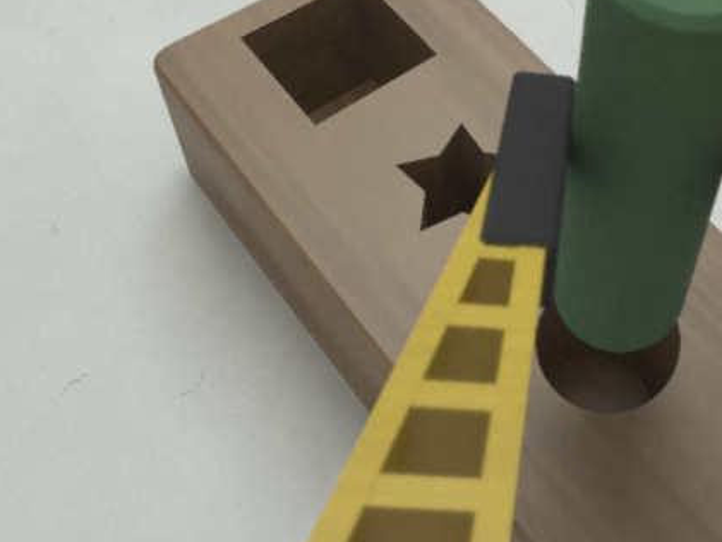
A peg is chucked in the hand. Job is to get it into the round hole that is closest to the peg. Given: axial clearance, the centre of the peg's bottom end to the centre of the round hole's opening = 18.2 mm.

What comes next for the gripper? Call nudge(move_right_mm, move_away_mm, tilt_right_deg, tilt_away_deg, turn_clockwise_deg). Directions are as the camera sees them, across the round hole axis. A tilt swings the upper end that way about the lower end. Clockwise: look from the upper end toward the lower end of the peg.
nudge(-0.1, 0.8, 0, 0, 0)
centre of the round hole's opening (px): [608, 338]
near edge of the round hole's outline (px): [593, 412]
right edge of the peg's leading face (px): [676, 302]
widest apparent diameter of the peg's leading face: 116 px
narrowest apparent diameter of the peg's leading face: 108 px
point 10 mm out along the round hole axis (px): [614, 310]
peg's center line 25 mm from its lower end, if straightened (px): [637, 202]
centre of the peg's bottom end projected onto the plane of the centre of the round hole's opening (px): [608, 343]
